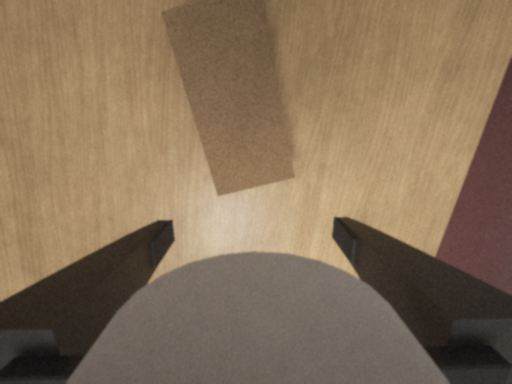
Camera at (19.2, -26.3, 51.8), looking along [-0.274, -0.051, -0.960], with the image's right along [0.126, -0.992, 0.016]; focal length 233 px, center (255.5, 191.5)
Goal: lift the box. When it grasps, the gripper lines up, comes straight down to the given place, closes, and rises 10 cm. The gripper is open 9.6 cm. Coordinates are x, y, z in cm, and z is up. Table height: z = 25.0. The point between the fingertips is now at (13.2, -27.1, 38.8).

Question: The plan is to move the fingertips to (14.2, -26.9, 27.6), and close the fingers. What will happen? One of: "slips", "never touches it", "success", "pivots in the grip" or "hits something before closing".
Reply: success
